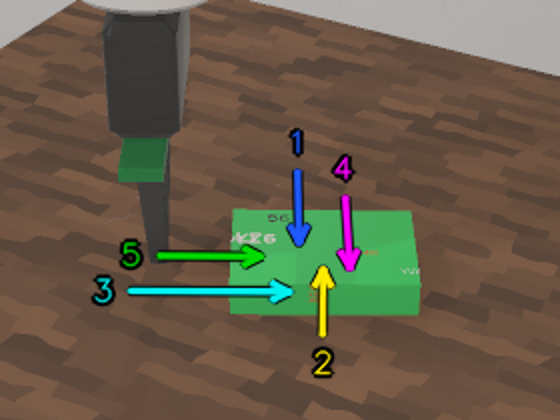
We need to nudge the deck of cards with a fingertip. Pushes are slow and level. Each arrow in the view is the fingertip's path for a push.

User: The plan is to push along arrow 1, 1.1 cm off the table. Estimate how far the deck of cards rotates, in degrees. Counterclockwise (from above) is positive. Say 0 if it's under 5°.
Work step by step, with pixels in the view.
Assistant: The push goes from (297, 171) to (299, 242).
In the view, it goes mostly down.
The center of mass is at (323, 261). Projected to the push's height, it's at (323, 256).
The push's line passes left of the center of mass.
Pushing down, left of the center of mass, turns it counterclockwise.
Answer: 13
